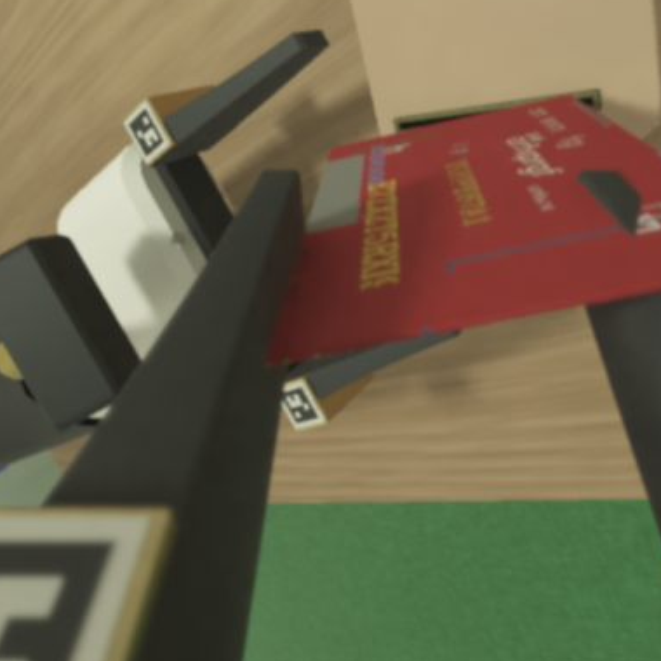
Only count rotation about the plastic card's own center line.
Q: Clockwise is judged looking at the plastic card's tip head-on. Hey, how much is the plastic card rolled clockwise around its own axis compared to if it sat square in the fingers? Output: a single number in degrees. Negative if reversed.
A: 12.8

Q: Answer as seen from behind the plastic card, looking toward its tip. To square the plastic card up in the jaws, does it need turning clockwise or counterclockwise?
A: Clockwise

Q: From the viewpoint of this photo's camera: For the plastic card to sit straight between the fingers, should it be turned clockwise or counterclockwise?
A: Clockwise

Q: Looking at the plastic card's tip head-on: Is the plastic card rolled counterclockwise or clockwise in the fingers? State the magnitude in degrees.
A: 12.8 deg clockwise
